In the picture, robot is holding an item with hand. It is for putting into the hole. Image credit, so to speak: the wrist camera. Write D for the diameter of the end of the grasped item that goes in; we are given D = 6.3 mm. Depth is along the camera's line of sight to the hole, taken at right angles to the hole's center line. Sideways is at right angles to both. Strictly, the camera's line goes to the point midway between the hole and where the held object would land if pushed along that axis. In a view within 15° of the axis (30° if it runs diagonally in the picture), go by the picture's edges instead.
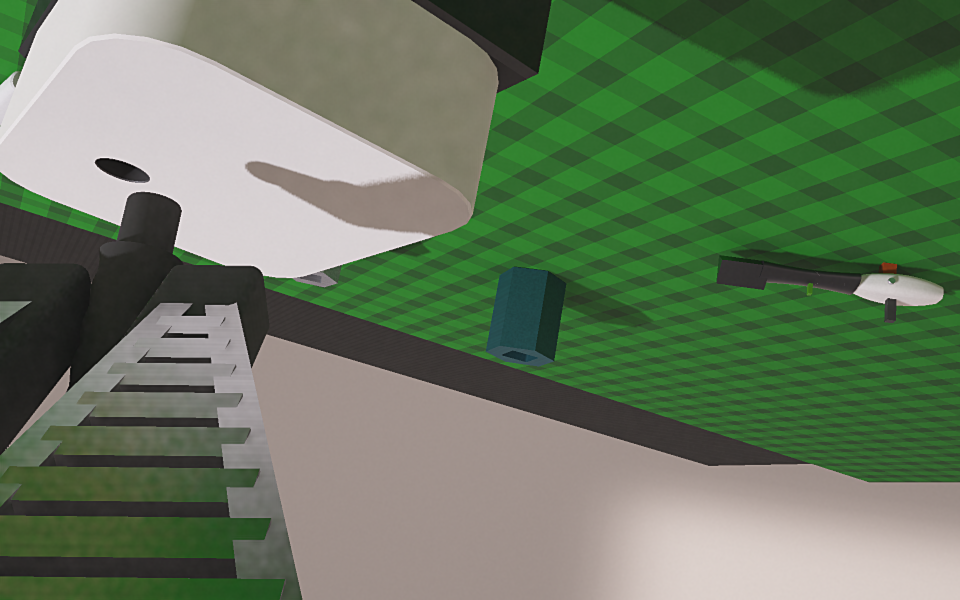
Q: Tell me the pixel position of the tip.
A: [155, 203]
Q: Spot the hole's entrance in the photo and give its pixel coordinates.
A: [122, 170]
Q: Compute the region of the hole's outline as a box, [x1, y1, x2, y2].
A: [96, 158, 148, 182]
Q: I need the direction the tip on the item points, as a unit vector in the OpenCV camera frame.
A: [0.08, -0.93, 0.35]
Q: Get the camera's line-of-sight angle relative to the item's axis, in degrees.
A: 66°
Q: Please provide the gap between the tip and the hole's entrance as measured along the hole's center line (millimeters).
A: 8 mm
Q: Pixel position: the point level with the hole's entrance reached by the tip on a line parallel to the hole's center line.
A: [174, 142]
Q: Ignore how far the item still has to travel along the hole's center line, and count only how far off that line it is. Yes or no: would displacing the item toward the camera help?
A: No
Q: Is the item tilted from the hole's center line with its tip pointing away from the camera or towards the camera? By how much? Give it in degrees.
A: Away, 5°
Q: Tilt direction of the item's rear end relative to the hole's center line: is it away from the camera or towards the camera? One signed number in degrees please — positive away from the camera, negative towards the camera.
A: -5
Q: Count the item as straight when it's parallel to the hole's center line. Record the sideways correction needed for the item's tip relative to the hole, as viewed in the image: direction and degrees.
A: Right, 4°
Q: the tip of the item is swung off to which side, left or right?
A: left
